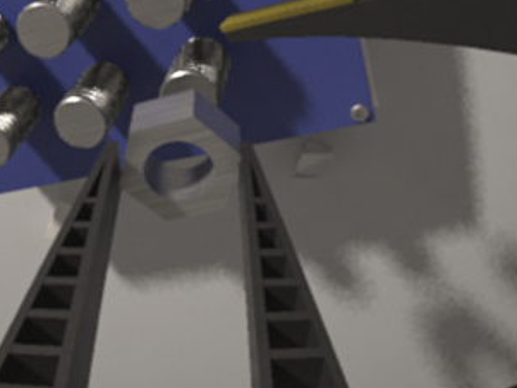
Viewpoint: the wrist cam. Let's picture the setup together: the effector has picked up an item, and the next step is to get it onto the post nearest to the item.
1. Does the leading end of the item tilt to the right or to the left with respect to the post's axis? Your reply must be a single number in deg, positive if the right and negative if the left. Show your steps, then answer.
Leading end at (180, 140)
10 mm back along its center line: (179, 158)
If it were straight, that would be at (175, 157)
The difference has a component of 4.7 px to the right
At about 3.41 px/mm, that's 4.7 / 3.41 = 1.4 mm
Its back end leans asin(1.4 / 10) = 8° that way, so its leading end points to the left
Answer: -8
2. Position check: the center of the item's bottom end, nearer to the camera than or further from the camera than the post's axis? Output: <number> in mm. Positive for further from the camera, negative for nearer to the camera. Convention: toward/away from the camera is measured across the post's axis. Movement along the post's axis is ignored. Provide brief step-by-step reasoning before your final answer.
Leading end at (180, 140), post at (188, 99)
Gap along the axis ≈ 14.7 mm
Pushed straight on, it lands at (188, 119)
Its miss has a component of 18.7 px further from the camera
Scale that way ≈ 2.74 px/mm
Offset = 18.7 / 2.74 = 6.8 mm
Answer: 6.8
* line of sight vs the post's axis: 27°
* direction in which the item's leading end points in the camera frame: [0.00, -0.53, 0.85]
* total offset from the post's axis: 7.1 mm
